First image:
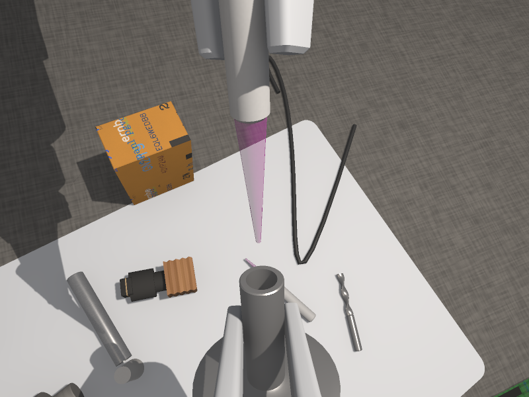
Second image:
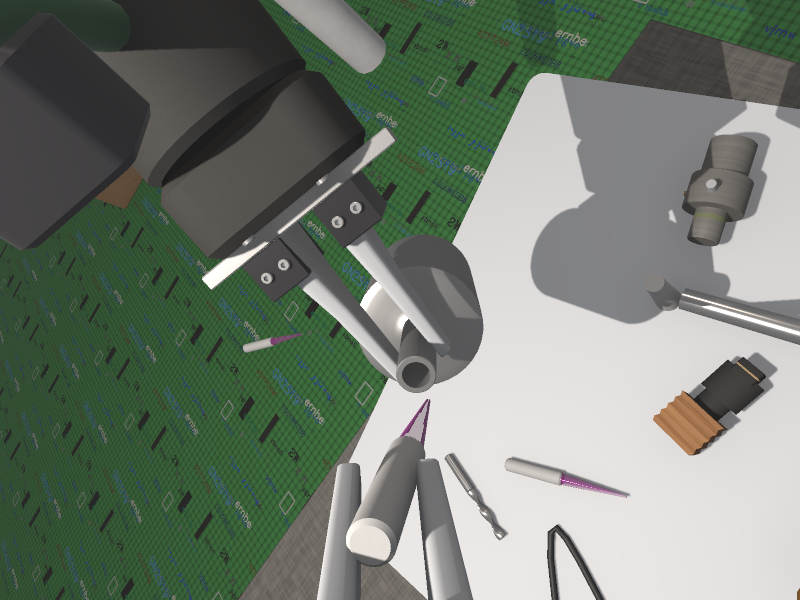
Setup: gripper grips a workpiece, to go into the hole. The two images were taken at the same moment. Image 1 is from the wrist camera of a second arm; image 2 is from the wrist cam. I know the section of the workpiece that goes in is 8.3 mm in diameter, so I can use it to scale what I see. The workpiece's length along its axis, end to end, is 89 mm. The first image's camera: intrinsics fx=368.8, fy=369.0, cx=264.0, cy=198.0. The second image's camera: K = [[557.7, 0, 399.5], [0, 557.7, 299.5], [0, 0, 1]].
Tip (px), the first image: (258,241)
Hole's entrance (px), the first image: (261,279)
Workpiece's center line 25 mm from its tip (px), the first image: (254,180)
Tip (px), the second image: (428,401)
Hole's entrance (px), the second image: (416,375)
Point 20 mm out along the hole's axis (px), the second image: (414,401)
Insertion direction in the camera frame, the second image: [0.06, -0.30, 0.95]
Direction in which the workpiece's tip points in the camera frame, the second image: [0.17, -0.13, 0.98]
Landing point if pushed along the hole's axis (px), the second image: (428,387)
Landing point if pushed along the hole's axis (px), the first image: (259,266)
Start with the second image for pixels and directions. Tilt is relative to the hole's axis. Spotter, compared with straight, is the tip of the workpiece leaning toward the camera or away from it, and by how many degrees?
Away from the camera, 9°
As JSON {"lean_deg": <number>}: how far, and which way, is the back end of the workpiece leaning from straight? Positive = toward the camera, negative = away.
{"lean_deg": 9}
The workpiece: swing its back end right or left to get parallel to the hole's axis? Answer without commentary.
Right
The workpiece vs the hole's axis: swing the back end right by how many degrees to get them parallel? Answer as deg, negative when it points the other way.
7
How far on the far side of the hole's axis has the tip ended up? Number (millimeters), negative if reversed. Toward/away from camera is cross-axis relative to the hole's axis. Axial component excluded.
4.8
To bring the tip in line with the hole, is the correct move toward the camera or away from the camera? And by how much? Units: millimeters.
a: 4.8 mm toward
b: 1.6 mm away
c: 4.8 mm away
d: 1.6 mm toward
a
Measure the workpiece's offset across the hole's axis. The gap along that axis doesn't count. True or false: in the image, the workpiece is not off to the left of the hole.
True
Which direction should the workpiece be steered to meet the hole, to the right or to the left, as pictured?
It should be steered to the left.
